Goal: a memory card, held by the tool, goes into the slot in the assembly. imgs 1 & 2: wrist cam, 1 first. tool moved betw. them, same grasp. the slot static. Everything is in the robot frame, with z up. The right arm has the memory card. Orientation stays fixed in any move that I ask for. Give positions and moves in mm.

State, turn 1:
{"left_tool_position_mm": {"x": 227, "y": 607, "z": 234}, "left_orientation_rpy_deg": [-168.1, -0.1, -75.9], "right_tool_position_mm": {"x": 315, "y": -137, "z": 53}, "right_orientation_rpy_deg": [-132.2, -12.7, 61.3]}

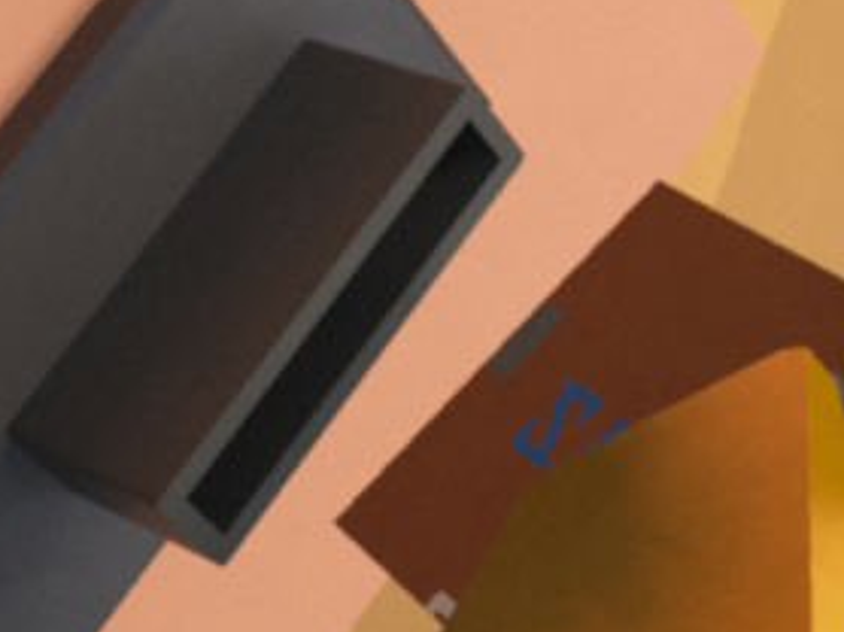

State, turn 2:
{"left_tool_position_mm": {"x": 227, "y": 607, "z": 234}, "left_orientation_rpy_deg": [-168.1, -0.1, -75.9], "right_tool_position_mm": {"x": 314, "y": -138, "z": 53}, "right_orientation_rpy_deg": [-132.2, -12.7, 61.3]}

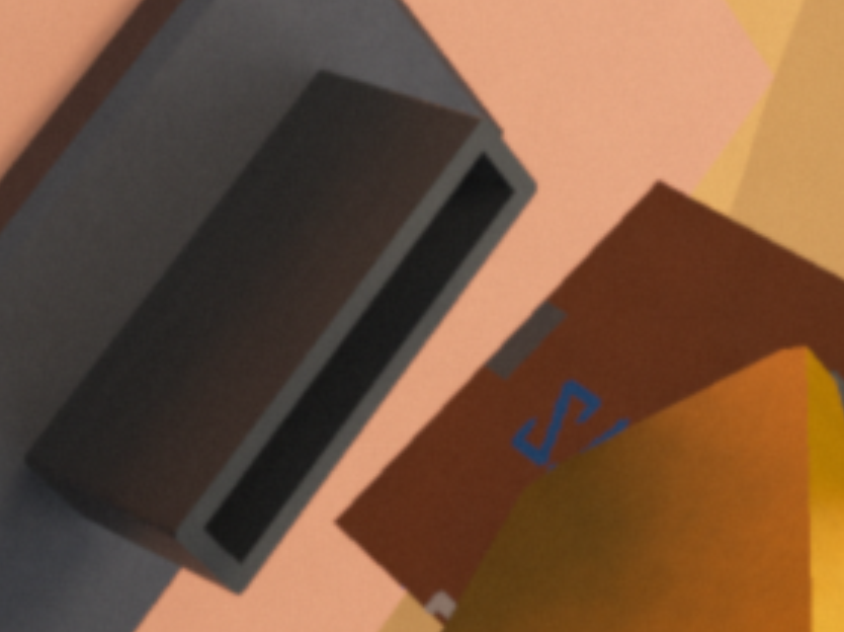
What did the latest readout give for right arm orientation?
[-132.2, -12.7, 61.3]
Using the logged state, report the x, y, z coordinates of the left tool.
{"x": 227, "y": 607, "z": 234}
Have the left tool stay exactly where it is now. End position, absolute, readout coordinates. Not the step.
{"x": 227, "y": 607, "z": 234}
